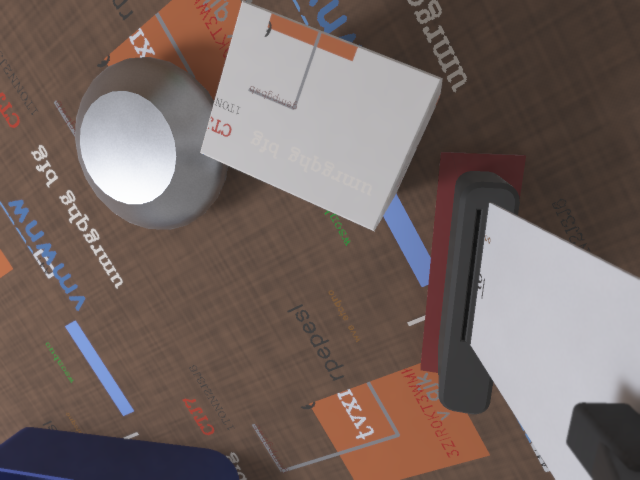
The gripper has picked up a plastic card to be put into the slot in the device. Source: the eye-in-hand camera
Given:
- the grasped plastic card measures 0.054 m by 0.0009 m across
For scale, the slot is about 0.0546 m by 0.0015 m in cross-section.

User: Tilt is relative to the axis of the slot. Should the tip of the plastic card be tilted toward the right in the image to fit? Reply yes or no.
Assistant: yes

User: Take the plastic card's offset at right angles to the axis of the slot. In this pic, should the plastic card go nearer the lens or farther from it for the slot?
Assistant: Farther

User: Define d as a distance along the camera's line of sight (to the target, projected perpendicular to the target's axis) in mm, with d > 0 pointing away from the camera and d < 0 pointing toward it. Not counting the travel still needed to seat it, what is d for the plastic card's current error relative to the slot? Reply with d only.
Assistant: -5

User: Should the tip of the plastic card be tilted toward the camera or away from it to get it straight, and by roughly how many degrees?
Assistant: Away from the camera, 5°

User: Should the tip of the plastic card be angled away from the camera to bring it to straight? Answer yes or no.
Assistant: yes

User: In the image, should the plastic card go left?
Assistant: Yes

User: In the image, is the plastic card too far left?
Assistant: No

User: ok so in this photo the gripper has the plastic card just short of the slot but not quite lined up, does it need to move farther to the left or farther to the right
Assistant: farther to the left
